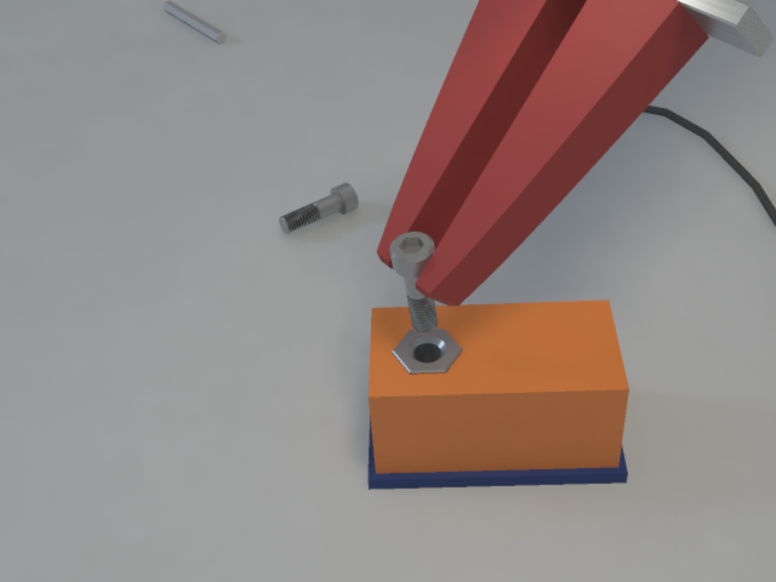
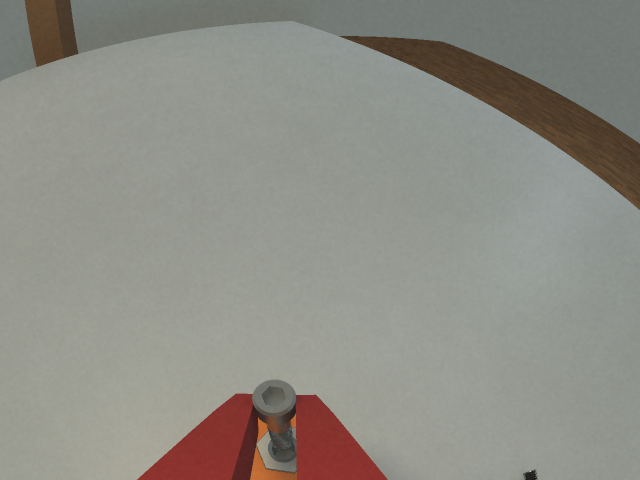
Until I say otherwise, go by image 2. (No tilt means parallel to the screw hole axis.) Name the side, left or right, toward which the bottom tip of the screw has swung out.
right
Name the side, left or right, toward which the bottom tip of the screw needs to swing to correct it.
left
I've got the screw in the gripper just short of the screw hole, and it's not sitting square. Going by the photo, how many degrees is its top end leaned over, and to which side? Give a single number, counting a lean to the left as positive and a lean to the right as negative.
2.3°
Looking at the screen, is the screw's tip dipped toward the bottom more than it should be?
Yes
